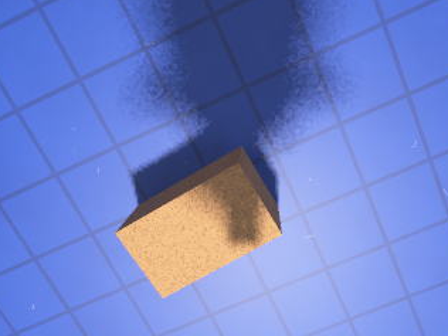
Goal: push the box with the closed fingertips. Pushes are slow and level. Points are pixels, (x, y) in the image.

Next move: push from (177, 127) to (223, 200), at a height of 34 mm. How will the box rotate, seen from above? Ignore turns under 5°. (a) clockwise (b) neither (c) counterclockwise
a
